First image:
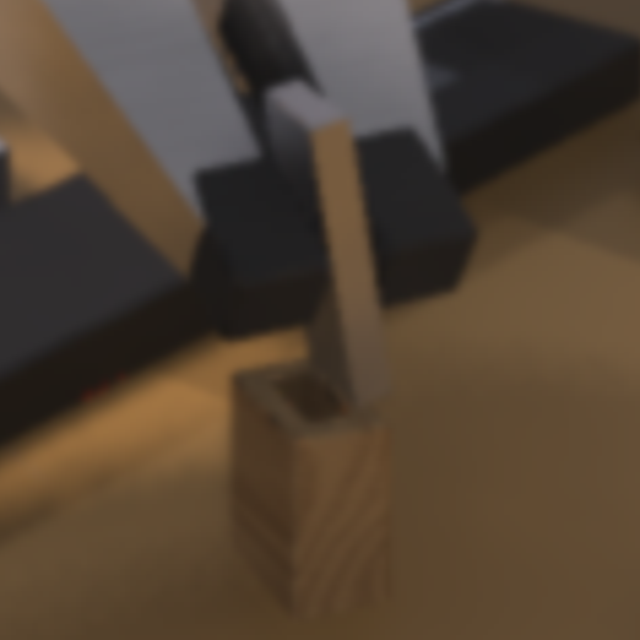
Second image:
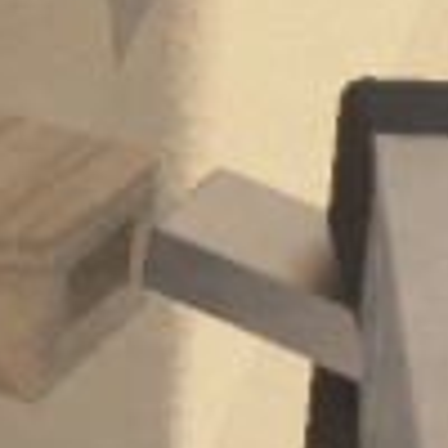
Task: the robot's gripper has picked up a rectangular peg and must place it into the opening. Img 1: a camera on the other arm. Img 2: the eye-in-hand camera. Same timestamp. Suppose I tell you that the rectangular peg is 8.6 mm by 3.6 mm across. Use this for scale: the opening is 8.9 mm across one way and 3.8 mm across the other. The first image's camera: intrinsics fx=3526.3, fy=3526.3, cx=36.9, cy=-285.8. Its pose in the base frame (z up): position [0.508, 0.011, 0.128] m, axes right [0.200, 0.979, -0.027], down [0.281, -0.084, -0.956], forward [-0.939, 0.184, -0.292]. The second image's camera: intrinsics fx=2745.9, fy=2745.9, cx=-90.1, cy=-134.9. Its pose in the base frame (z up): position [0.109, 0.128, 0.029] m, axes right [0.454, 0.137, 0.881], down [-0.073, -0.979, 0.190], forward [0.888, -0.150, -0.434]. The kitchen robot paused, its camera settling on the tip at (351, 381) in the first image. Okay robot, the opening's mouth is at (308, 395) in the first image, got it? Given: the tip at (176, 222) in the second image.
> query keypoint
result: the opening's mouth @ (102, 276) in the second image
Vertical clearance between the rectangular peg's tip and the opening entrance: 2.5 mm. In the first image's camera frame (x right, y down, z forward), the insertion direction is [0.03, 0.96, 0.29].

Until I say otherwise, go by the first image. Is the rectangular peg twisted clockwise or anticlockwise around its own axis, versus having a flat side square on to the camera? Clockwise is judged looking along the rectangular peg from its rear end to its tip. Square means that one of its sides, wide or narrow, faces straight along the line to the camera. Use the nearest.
anticlockwise
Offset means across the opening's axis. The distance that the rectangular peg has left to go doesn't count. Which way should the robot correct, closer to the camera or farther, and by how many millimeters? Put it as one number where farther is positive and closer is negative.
+2.1 mm
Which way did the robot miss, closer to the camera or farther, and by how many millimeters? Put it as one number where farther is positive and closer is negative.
-2.1 mm
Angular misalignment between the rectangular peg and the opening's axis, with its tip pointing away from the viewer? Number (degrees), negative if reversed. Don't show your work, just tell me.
4
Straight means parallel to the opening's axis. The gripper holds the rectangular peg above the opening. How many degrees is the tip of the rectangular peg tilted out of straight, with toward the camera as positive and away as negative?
-4°
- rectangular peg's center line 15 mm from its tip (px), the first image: (326, 231)
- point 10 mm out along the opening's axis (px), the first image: (308, 292)
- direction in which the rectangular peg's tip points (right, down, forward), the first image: [0.17, 0.92, 0.35]
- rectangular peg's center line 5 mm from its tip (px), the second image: (263, 259)
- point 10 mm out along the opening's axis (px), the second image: (283, 326)
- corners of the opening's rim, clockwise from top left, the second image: (70, 272), (139, 214), (133, 279), (64, 340)
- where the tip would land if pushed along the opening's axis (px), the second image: (133, 210)
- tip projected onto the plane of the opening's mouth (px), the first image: (351, 407)
